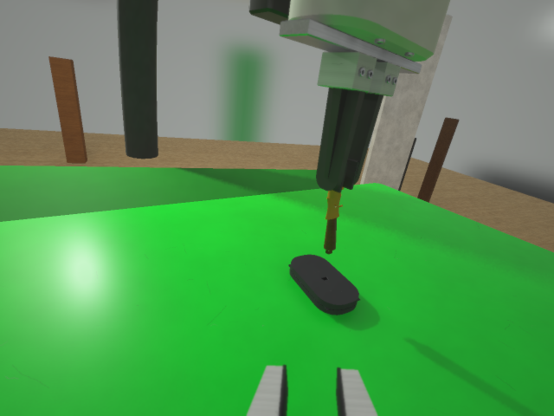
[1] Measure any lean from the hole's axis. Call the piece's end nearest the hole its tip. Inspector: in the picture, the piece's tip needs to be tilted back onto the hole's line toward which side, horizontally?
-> Left
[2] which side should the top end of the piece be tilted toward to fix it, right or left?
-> right
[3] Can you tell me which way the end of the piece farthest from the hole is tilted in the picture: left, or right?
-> Left
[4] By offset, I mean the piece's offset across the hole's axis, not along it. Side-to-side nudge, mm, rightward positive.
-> 1.4 mm
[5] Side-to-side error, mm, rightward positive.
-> -1.4 mm
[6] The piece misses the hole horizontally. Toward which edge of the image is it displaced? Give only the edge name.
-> left
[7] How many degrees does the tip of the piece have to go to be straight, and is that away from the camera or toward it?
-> 3°, toward the camera
